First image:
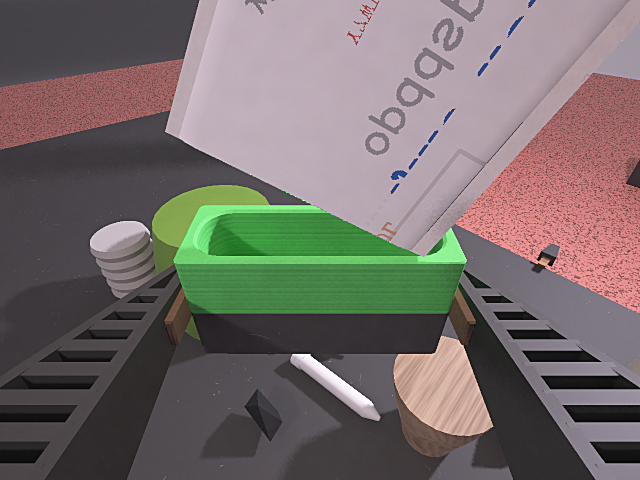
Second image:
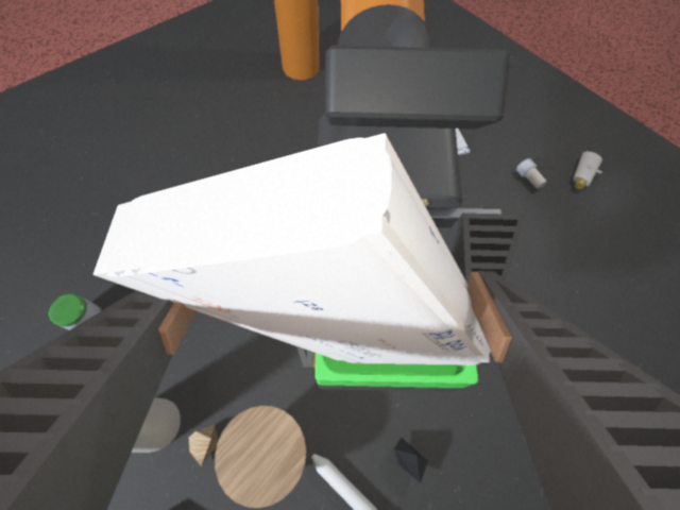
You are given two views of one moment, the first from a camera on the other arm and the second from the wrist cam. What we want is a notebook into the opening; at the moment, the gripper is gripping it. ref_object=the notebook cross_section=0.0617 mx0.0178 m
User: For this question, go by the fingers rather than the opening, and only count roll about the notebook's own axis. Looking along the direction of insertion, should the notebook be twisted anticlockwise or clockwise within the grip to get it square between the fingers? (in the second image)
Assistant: anticlockwise

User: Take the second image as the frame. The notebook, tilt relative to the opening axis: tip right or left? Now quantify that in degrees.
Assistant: right, 28°

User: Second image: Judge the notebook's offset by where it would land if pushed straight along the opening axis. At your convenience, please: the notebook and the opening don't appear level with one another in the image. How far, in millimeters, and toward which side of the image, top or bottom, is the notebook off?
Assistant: Toward the top, 1.3 mm

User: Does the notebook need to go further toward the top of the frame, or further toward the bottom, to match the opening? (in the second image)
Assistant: Further toward the bottom

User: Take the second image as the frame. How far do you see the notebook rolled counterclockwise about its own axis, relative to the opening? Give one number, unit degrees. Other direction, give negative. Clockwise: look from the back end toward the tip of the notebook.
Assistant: -4

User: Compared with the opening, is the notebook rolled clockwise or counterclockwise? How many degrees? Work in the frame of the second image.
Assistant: clockwise, 4°

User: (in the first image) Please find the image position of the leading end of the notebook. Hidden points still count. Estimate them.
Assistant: [307, 182]

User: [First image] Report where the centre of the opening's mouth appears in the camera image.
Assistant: [320, 230]

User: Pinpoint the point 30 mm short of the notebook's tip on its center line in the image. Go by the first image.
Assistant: [380, 52]

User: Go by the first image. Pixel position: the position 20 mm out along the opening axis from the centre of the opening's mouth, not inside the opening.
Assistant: [319, 158]

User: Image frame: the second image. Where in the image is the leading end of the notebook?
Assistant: [408, 340]

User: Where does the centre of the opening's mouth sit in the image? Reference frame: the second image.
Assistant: [395, 351]

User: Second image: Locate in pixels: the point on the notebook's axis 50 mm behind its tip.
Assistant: [356, 306]

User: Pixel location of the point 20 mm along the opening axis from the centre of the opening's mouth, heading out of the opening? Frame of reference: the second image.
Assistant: [403, 341]

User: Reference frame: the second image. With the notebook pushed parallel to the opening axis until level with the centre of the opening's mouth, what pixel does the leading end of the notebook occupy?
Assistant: [402, 348]

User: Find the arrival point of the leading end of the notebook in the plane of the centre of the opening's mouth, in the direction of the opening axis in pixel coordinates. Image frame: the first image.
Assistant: [308, 233]

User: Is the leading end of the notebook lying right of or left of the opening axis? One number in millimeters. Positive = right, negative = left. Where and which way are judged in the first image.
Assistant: -2.9
